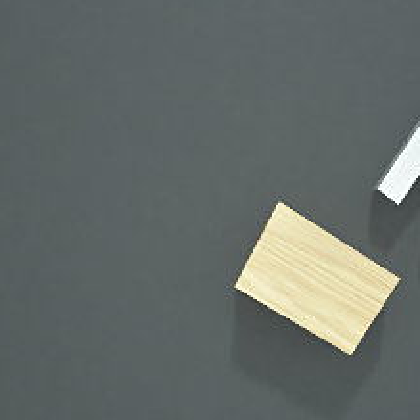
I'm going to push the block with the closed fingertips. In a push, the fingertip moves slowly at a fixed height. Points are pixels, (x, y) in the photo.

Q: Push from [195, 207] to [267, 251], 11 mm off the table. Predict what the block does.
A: It slides along with almost no turn.
